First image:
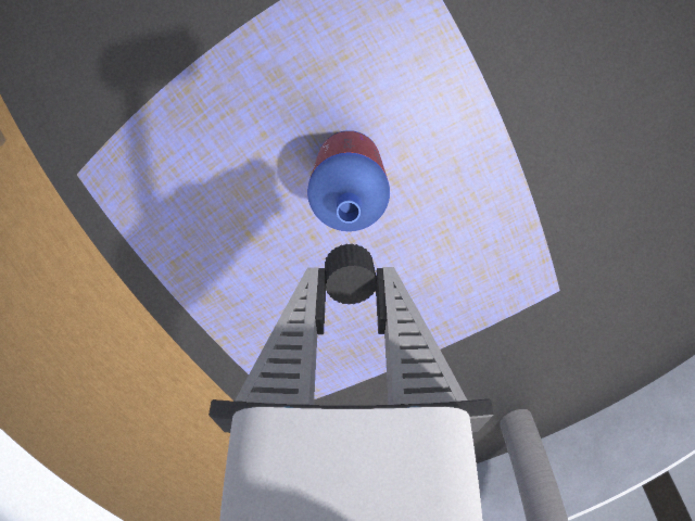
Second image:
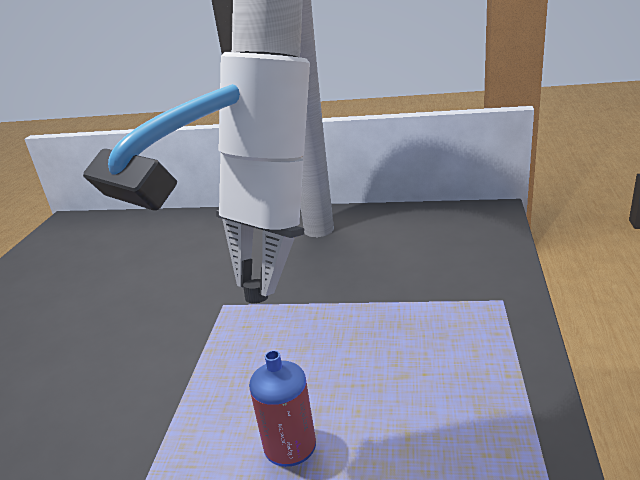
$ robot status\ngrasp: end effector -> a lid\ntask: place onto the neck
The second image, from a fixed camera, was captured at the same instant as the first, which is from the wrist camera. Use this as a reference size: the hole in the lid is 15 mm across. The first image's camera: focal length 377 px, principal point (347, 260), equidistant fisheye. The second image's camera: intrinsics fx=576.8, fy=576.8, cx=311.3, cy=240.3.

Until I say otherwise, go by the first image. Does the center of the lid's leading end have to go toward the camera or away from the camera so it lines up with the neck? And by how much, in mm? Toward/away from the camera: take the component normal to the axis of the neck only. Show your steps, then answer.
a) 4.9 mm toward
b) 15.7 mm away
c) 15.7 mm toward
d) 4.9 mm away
The first image: leading end at (348, 263), neck at (348, 212)
The second image: leading end at (256, 298), neck at (272, 355)
Let g be the gap along the axis, d the offset away from the first image's camera, and s the offset to the right in the first image
s ≈ 0.3 mm
In the first image it looks 21.2 mm out along the axis: 0.38 g + 0.93 d = 21.2
In the second image it looks 50.3 mm out along the axis: 0.77 g + 0.41 d + 0.48 s = 50.3
Solving: g = 67.7 mm, d = -4.9 mm
So: d
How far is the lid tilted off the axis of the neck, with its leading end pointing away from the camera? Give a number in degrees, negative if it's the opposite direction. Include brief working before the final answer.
If it were straight, the lid would be seen about 30° from end-on
It's seen about 39° from end-on
Its tail end leans 39 - 30 = 9° away from the camera, so its leading end points toward the camera
So: -9
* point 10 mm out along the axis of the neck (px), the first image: (348, 219)
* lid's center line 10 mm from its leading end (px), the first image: (350, 279)
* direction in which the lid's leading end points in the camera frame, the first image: [-0.07, -0.61, 0.79]
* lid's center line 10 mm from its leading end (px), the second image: (255, 287)
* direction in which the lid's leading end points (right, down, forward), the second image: [0.09, 0.94, 0.34]
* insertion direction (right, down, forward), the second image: [0.12, 0.87, 0.49]
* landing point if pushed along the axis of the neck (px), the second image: (268, 358)
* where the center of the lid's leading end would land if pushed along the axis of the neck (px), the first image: (349, 204)
